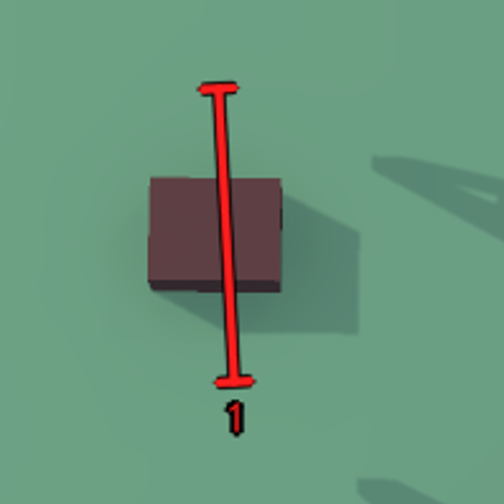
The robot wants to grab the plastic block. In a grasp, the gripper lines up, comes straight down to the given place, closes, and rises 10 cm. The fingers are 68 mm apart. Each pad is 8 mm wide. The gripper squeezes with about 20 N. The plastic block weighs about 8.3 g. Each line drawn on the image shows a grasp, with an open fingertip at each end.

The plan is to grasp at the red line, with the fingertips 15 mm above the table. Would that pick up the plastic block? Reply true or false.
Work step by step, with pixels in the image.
Open fingertips: (218, 88) and (234, 382)
Way in: clear.
Between the pads: nothing. They close 2 mm short of it.
Answer: false
